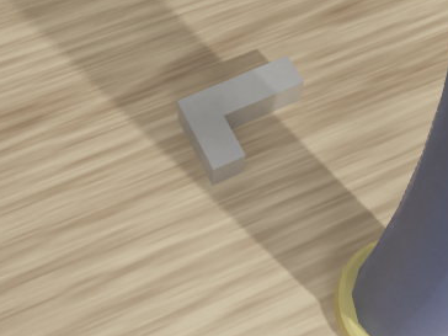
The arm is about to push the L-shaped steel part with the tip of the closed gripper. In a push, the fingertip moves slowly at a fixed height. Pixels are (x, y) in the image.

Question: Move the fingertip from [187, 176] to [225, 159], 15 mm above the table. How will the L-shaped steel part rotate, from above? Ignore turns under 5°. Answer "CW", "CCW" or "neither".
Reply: CCW
